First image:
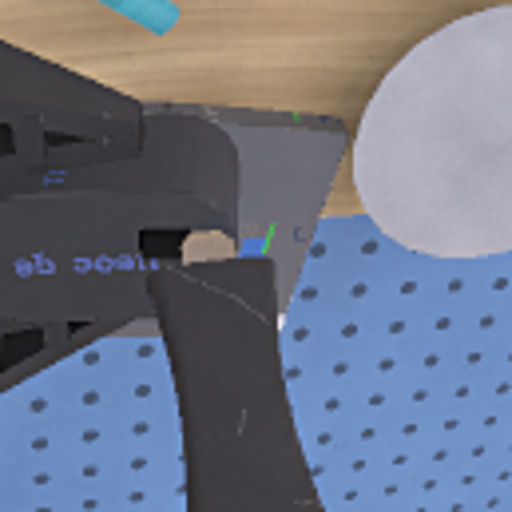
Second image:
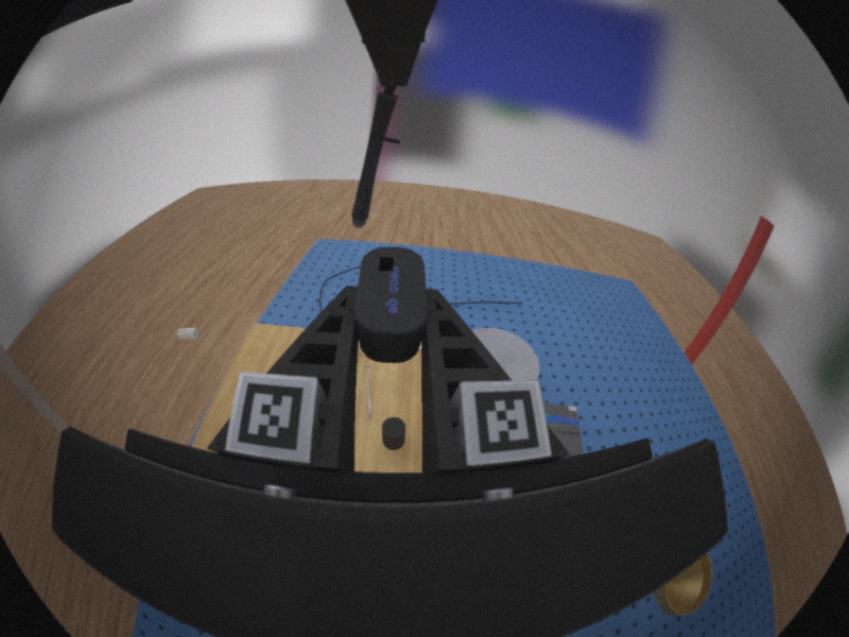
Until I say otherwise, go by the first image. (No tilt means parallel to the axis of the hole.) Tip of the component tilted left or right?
Left

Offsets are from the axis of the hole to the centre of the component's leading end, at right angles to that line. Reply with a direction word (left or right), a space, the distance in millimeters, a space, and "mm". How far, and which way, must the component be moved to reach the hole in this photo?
left 3.8 mm

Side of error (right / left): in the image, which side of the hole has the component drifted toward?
Right

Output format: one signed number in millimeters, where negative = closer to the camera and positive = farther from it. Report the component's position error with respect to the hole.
-8.1

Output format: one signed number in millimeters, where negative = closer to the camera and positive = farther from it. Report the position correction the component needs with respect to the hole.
8.1

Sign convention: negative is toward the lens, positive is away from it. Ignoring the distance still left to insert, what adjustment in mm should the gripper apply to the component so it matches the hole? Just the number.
8.1

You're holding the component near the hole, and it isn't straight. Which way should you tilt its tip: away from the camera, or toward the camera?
away

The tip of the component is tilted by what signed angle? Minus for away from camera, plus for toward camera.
+10°

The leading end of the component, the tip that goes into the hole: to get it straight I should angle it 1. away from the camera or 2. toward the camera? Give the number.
1
